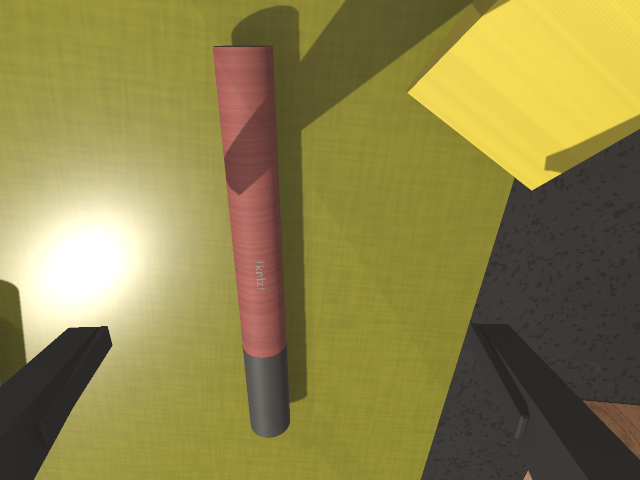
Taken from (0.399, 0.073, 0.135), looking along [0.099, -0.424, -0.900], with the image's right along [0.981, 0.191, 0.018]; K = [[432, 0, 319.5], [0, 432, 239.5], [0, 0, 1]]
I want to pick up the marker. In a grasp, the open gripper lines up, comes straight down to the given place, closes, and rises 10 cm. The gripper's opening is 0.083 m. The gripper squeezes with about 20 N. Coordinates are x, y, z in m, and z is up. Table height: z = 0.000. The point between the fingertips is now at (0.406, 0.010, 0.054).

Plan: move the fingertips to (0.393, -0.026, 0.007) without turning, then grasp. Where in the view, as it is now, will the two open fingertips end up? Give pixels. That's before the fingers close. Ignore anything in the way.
(129, 326) and (358, 324)

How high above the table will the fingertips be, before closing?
0.007 m

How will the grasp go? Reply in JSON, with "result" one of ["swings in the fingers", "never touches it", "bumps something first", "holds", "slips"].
{"result": "holds"}

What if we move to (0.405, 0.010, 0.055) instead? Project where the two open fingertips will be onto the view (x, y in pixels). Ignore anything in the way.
(106, 337) and (464, 334)

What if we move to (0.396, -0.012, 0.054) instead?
(70, 399) and (400, 396)

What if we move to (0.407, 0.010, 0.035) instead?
(145, 290) and (450, 289)

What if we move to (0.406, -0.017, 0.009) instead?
(165, 313) and (400, 312)

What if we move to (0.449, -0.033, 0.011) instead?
(280, 370) and (500, 368)

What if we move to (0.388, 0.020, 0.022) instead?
(92, 225) and (383, 224)

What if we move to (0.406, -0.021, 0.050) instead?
(119, 415) and (424, 411)
